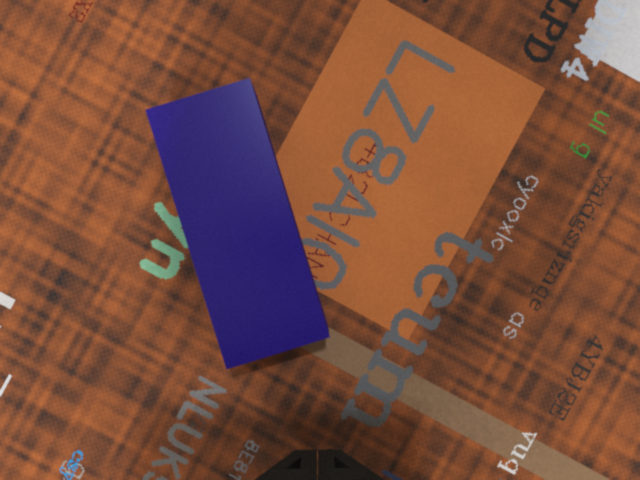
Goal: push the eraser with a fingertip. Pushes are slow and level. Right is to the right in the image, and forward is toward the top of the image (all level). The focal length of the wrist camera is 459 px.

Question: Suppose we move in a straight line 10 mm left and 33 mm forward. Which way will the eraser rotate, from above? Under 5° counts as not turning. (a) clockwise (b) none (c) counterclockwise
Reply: b
